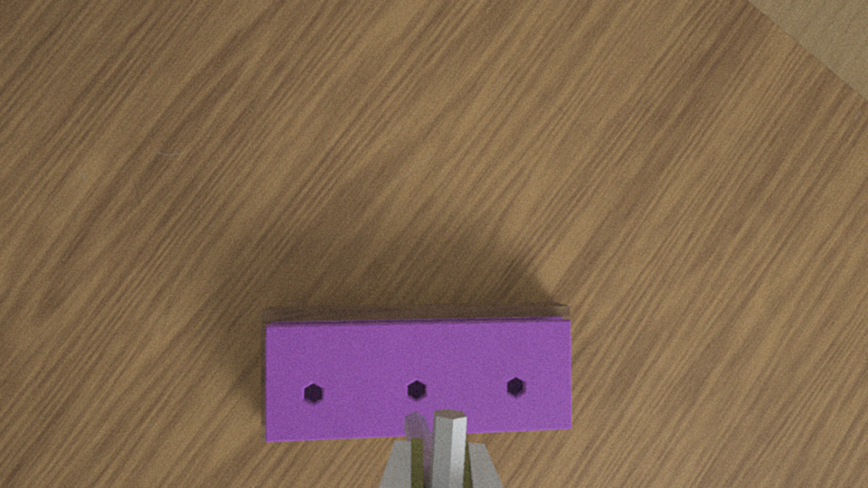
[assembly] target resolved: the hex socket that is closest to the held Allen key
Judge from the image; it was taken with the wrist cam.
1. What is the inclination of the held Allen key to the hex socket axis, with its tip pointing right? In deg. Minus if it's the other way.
-2
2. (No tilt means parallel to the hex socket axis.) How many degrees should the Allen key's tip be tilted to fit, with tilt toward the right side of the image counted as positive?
2°
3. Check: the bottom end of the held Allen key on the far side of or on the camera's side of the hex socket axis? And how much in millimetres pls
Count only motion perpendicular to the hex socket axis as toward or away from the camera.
Far side, 1 mm
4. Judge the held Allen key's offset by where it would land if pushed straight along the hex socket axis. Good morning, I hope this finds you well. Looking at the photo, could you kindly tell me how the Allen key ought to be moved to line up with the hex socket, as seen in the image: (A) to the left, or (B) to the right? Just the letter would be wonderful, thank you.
B
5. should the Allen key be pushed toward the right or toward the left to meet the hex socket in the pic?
toward the right
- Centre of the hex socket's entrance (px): (416, 390)
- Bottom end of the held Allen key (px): (414, 422)
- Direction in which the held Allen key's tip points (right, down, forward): [-0.15, 0.01, 0.99]
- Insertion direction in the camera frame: [-0.11, 0.02, 0.99]
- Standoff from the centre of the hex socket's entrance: 22 mm
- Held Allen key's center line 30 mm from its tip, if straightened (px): (426, 478)
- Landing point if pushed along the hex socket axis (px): (408, 395)
